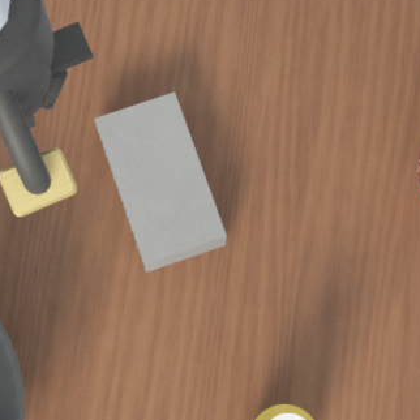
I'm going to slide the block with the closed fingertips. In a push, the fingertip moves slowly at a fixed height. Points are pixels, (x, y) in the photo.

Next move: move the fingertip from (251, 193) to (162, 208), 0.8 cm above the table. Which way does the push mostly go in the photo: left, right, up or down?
left

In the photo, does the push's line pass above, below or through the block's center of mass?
Below it

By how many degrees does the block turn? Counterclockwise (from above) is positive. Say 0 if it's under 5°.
-39
